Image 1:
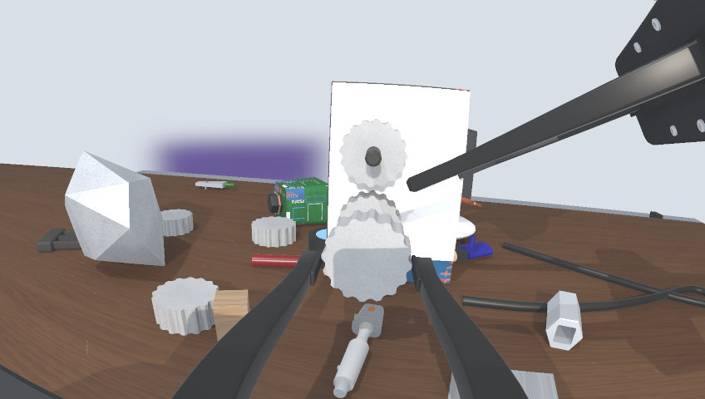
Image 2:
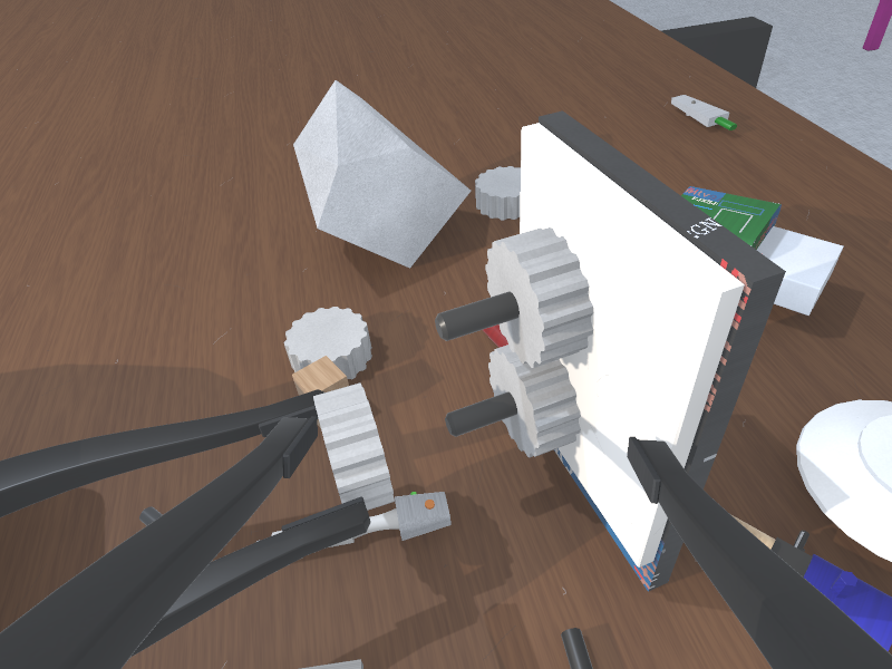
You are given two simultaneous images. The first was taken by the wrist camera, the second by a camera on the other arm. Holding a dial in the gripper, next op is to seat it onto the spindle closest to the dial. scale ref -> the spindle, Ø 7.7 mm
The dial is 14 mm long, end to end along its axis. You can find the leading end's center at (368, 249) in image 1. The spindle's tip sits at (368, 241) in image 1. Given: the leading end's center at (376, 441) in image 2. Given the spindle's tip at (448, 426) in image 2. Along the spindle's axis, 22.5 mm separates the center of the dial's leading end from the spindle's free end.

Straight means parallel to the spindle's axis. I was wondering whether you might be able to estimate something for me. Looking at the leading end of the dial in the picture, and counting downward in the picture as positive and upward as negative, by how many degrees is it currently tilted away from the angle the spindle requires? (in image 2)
+2°

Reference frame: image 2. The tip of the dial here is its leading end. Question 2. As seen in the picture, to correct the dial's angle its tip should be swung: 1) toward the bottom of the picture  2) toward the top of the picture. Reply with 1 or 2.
2

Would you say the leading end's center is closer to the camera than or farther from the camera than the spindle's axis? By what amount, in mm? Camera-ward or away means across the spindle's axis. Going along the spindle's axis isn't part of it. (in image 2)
3.8 mm closer

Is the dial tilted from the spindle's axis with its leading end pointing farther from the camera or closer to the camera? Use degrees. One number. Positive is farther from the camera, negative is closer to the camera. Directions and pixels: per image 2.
-1

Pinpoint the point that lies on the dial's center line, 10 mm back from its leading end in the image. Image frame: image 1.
(367, 258)

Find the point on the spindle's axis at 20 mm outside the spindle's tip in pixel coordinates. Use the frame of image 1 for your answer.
(367, 257)

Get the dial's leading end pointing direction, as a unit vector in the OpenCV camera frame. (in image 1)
[0.10, -0.22, 0.97]

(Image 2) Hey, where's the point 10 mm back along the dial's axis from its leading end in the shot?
(343, 451)

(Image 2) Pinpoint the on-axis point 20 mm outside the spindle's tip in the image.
(386, 448)

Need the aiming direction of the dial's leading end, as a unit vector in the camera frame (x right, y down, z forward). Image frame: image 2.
[0.94, -0.26, 0.21]

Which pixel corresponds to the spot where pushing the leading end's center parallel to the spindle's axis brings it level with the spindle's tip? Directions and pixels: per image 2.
(447, 416)

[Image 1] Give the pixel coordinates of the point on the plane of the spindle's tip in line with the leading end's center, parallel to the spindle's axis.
(369, 232)

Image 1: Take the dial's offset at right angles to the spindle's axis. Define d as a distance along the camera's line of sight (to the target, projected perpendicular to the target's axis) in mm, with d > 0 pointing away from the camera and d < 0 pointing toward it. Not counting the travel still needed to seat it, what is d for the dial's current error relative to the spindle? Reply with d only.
-4.7

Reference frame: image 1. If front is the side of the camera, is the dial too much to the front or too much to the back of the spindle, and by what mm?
Too much to the front, 4.7 mm.
